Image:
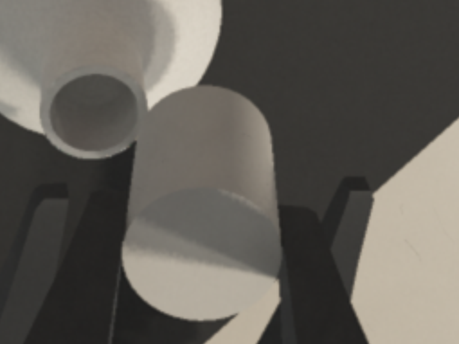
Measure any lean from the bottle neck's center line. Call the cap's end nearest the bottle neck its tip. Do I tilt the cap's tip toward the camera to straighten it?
Yes.

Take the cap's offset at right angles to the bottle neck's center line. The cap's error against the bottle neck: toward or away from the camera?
Away

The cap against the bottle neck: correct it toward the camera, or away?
toward the camera

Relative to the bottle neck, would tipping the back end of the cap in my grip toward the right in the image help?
Yes

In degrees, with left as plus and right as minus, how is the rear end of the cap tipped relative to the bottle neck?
+7.9°

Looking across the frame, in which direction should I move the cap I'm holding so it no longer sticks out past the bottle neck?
To the left.

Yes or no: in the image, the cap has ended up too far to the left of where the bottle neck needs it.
No
